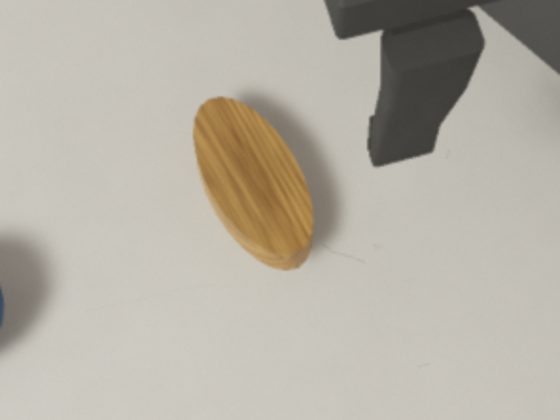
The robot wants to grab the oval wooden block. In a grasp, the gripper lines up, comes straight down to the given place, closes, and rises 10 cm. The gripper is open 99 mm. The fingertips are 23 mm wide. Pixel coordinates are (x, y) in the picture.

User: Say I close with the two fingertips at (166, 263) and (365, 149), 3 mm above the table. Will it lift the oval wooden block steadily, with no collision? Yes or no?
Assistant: Yes
